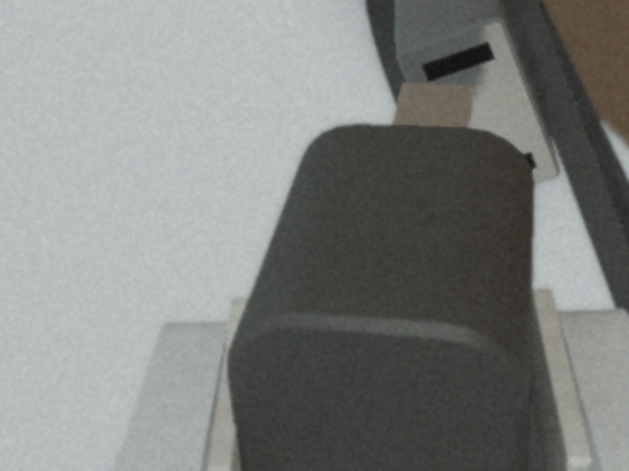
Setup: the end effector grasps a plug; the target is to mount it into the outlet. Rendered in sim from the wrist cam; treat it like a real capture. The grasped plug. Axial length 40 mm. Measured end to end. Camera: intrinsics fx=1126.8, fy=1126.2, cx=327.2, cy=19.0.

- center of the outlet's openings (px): (480, 117)
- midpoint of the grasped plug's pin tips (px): (439, 150)
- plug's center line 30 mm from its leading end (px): (398, 382)
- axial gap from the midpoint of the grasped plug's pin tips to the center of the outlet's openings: 7 mm
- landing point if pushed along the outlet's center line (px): (436, 116)
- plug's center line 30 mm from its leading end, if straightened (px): (460, 372)

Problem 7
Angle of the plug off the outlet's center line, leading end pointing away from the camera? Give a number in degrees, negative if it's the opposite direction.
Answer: -1

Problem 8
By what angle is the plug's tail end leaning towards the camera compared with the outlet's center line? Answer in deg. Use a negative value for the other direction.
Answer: -1

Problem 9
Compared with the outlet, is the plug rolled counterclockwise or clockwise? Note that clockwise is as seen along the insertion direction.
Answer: clockwise

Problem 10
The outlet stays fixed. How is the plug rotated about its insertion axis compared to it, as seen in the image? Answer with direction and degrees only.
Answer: clockwise 19 degrees

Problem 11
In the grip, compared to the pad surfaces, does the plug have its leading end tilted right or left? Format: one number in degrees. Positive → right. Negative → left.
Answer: 9

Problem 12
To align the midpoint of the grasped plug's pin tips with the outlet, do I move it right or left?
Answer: right

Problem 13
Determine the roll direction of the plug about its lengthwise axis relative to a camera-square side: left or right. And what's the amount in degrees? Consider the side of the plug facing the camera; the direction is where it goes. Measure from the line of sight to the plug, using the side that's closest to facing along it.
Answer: left, 10 deg
